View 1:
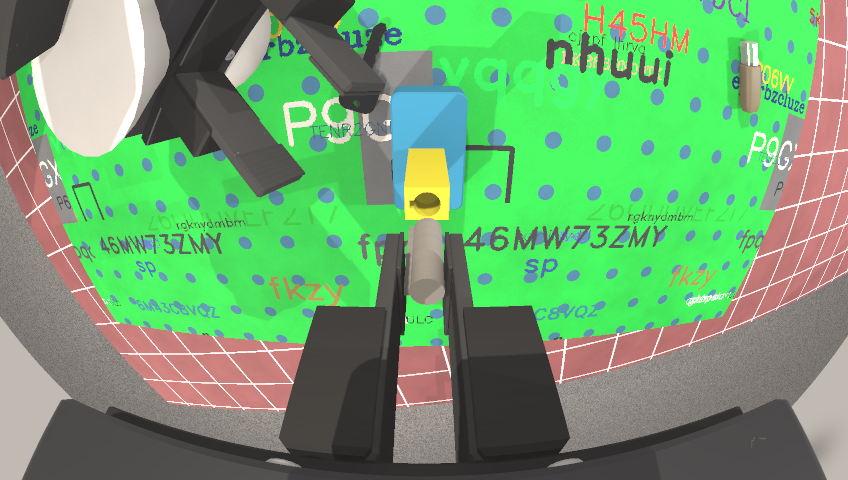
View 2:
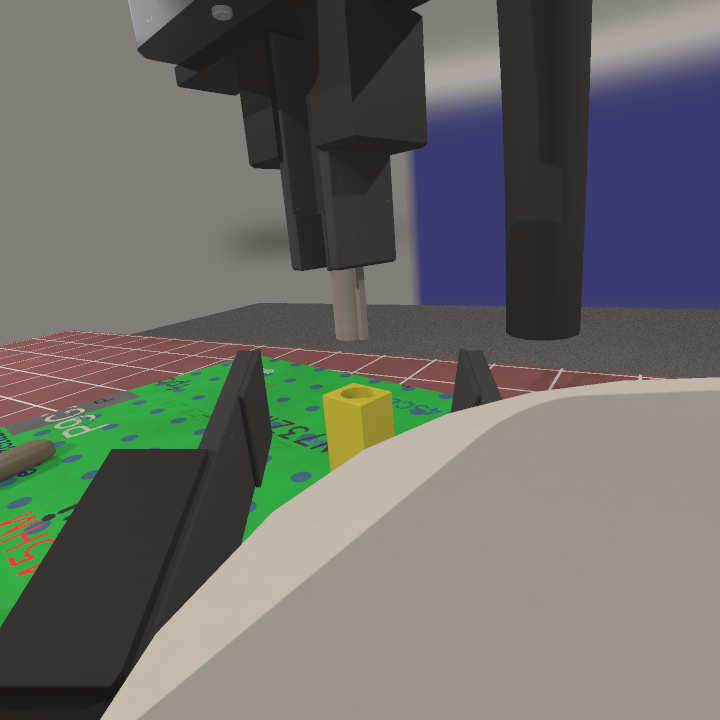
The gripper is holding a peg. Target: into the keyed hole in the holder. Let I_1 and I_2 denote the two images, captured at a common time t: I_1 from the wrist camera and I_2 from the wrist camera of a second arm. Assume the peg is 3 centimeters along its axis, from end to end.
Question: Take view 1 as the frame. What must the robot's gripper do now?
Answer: It's lined up and straight, so guide it straight in.
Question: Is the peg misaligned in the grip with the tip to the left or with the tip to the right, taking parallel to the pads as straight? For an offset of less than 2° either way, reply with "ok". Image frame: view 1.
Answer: ok
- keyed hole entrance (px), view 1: [427, 204]
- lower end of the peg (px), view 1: [427, 229]
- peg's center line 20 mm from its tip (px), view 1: [427, 267]
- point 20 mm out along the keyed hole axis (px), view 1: [427, 233]
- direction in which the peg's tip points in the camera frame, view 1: [0.01, -0.55, 0.83]
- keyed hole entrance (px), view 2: [356, 392]
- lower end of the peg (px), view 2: [351, 337]
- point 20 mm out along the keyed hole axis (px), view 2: [351, 329]
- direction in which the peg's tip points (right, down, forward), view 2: [0.07, 0.96, 0.28]
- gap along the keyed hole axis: 18 mm
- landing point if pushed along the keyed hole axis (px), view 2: [356, 392]
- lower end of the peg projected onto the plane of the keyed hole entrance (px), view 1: [427, 204]
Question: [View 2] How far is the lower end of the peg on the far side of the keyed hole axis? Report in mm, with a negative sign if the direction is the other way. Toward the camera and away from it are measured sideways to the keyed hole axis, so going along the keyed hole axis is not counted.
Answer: 0
